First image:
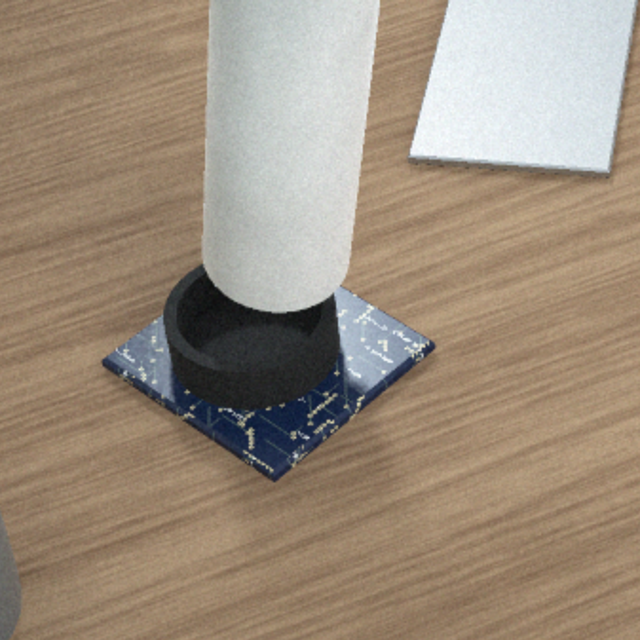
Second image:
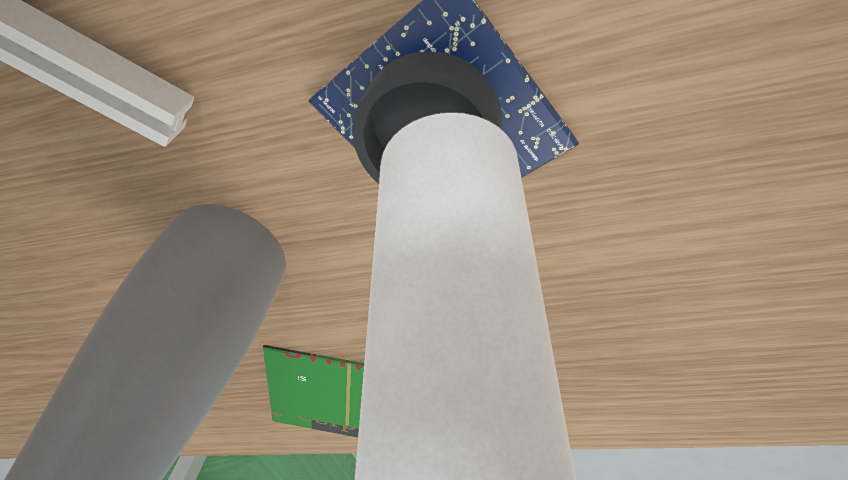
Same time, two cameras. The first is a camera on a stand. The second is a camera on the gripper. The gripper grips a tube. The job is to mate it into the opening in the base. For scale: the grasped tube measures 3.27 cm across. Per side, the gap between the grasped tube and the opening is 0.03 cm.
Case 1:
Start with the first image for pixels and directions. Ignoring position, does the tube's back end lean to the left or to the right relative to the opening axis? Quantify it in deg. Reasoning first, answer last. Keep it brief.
Tip at (276, 254)
50 mm back along its center line: (287, 96)
If it were straight, that would be at (250, 75)
The difference has a component of 33.2 px to the right
At about 4.92 px/mm, that's 33.2 / 4.92 = 6.7 mm
Its back end leans asin(6.7 / 50) = 8° that way, so its tip points to the left
So: Right, 8°

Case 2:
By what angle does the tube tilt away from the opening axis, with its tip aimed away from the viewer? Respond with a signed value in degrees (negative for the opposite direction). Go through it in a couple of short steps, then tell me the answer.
Tip at (276, 254)
50 mm back along its center line: (287, 96)
If it were straight, that would be at (250, 75)
The difference has a component of 21.7 px toward the viewer
At about 3.09 px/mm, that's 21.7 / 3.09 = 7.0 mm
Its back end leans asin(7.0 / 50) = 8° that way, so its tip points away from the viewer
So: 8

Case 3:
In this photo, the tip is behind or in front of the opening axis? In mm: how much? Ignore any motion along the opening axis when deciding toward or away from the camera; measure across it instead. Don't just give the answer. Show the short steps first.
The first image: tip at (276, 254), opening at (249, 309)
The second image: tip at (449, 170), opening at (425, 142)
Let g be the gap along the axis, d the offset away from the first image's camera, and s the offset to the right in the first image
s ≈ 7.7 mm
In the first image it looks 11.2 mm out along the axis: 0.72 g + 0.69 d - 0.01 s = 11.2
In the second image it looks 4.8 mm out along the axis: 0.51 g - 0.83 d - 0.22 s = 4.8
Solving: g = 14.6 mm, d = 1.1 mm
So: Behind, 1.1 mm
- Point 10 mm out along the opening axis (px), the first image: (244, 277)
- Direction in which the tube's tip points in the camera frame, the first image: [-0.13, 0.57, 0.81]
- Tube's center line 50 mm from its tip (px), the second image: (458, 356)
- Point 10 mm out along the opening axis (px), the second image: (420, 162)
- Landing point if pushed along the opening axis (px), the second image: (455, 140)
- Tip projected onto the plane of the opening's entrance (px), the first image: (282, 301)

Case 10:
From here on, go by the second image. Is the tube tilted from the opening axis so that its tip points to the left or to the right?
Left

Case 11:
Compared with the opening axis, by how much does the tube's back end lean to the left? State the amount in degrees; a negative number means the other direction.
-9
